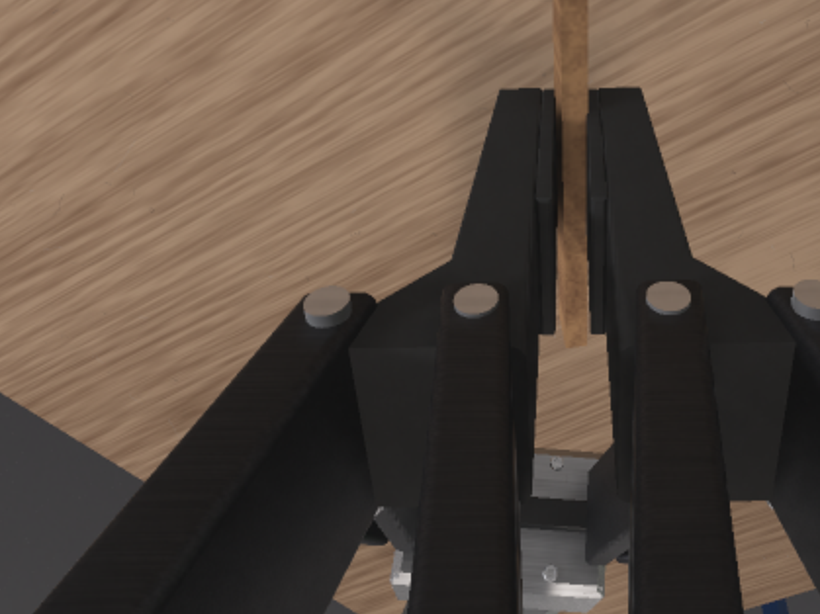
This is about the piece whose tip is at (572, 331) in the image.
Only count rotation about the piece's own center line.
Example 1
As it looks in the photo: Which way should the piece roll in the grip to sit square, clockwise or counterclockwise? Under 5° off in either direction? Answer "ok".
Clockwise
